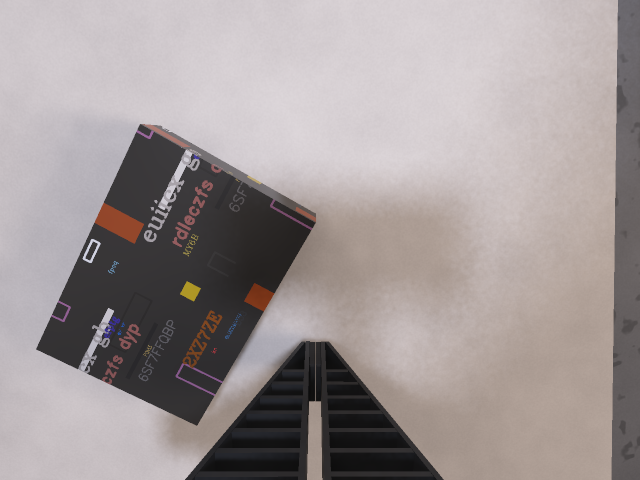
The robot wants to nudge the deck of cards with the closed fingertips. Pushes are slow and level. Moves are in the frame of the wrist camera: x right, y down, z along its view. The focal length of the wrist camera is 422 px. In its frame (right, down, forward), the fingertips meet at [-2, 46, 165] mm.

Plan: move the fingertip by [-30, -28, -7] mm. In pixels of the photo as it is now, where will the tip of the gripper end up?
[235, 289]

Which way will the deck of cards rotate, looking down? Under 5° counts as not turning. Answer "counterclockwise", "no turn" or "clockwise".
counterclockwise

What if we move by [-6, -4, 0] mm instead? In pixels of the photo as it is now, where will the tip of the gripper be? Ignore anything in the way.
[298, 348]
